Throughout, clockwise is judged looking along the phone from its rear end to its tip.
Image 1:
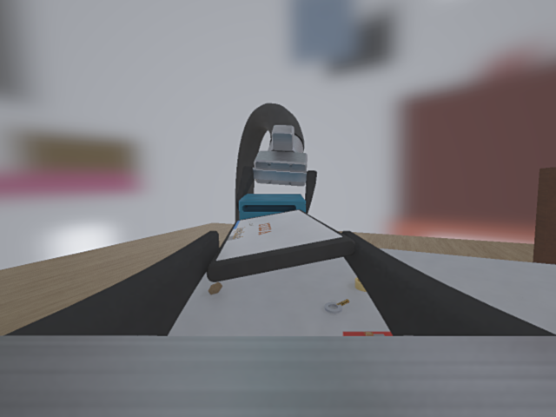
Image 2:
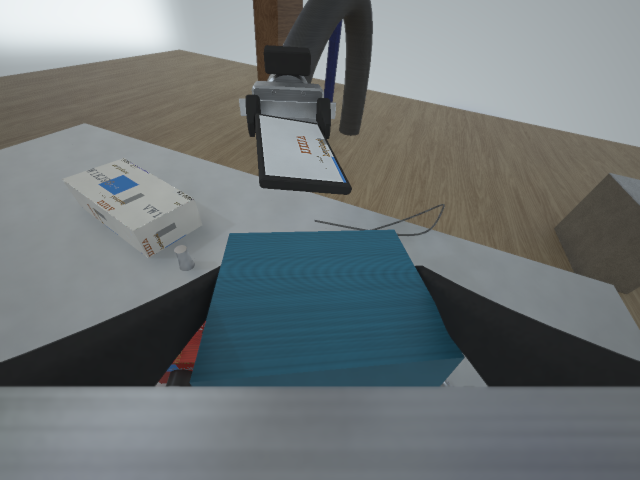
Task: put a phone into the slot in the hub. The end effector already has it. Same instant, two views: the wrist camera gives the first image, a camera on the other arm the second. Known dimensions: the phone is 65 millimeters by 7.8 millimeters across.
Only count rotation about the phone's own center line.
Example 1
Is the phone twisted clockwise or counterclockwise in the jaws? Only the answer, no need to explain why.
counterclockwise
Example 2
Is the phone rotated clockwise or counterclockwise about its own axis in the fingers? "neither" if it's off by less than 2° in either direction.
counterclockwise
